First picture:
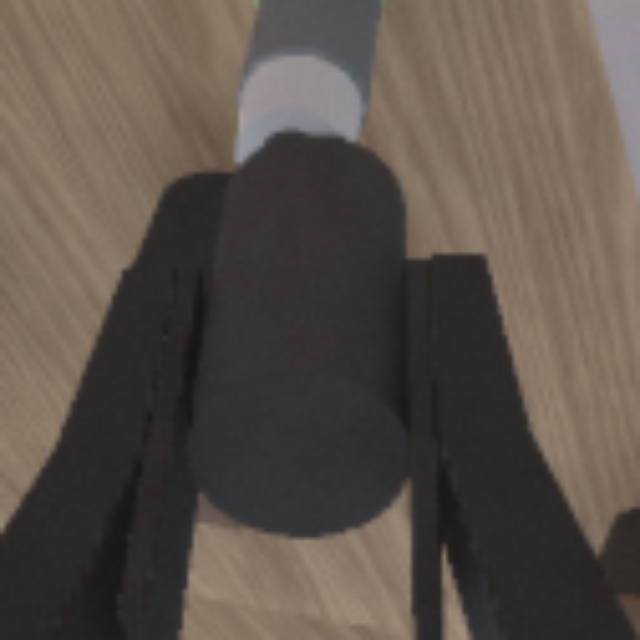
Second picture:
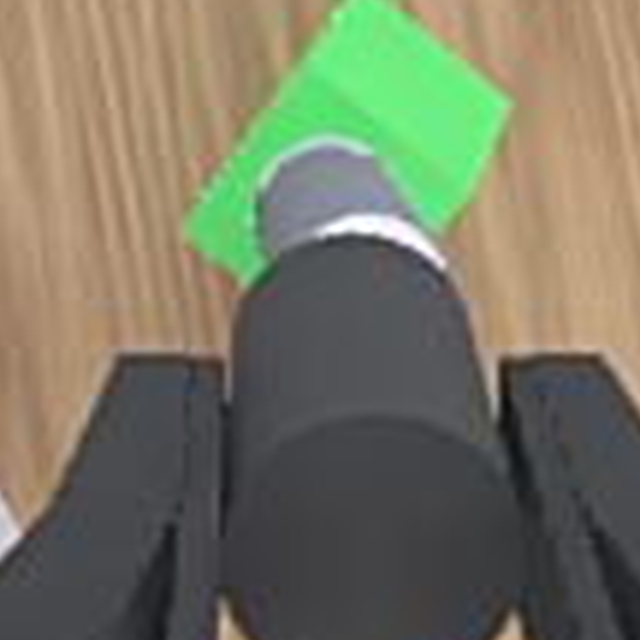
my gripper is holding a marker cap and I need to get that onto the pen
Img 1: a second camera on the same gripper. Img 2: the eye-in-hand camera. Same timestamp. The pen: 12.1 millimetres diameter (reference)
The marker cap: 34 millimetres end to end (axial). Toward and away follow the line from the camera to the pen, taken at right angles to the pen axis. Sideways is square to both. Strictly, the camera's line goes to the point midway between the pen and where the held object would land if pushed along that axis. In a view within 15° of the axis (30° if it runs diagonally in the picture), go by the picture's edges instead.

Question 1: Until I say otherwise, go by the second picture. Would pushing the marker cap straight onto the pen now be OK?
No. Tilt the marker cap's rear end 6° to the right and 3° nearer to the camera, pivoting on its leading end. Move the marker cap 3 mm to the right and 1 mm further from the camera. Then guide it straight on.
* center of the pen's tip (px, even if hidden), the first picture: (285,190)
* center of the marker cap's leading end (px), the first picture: (315,210)
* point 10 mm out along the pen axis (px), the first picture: (272,260)
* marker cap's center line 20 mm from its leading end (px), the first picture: (306,344)
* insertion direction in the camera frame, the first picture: [0.04, -0.54, 0.84]
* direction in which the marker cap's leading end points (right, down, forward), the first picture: [-0.03, -0.45, 0.89]
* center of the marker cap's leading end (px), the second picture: (351,347)
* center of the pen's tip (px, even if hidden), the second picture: (390,338)
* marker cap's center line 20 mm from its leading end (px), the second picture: (363,461)
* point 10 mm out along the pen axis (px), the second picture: (409,375)
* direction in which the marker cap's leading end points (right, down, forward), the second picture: [-0.09, -0.27, 0.96]
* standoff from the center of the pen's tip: 3 mm
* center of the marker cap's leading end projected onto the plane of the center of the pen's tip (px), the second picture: (347,337)
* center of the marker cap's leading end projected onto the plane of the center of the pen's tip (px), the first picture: (318,191)
